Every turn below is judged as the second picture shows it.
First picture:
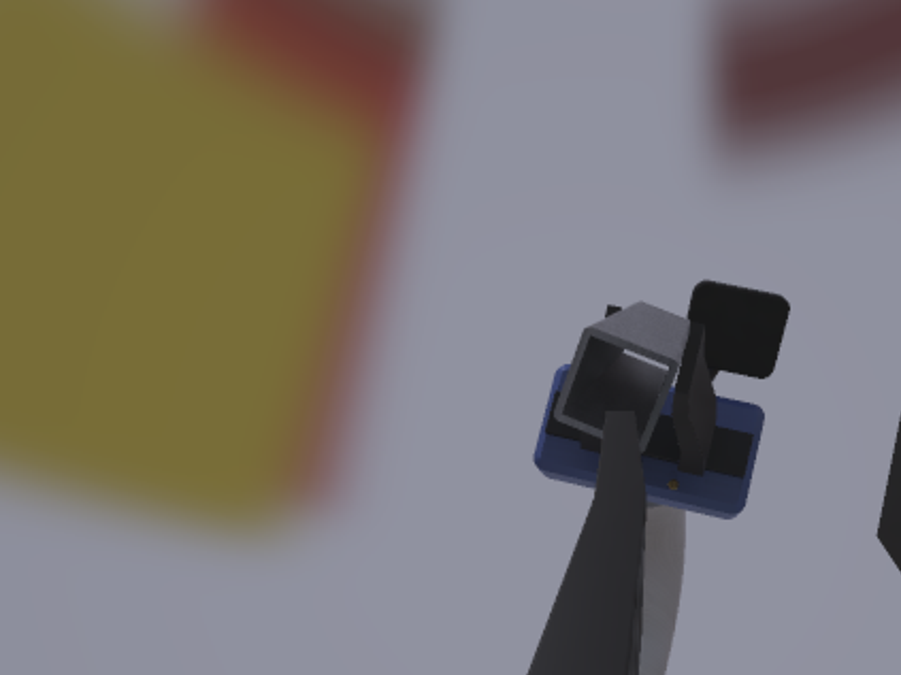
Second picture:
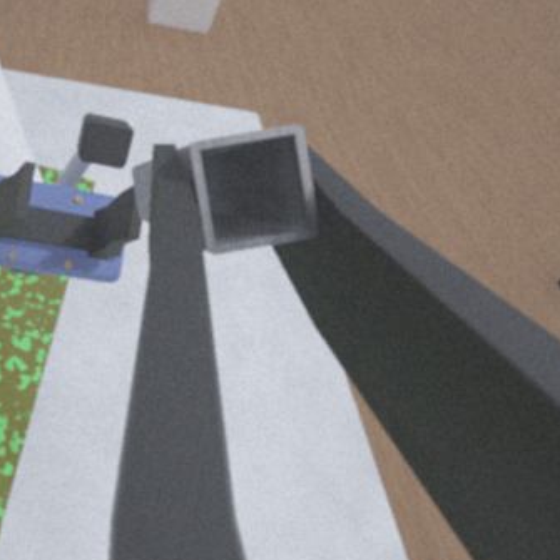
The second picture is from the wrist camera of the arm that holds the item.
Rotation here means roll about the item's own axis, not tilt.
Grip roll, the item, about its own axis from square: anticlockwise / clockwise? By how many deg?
anticlockwise, 10°
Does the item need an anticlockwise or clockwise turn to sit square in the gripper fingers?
clockwise
